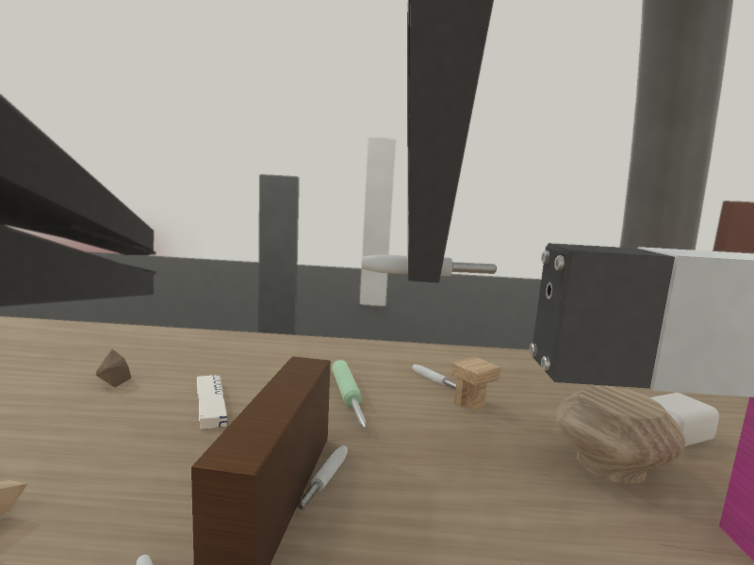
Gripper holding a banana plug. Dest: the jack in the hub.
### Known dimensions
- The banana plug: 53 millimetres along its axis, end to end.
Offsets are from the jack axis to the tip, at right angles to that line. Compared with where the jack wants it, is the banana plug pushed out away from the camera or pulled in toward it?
Pulled in

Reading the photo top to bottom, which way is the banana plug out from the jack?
Toward the top

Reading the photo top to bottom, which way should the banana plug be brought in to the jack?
Toward the bottom

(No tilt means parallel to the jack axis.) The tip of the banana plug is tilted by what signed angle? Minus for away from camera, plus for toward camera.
-4°
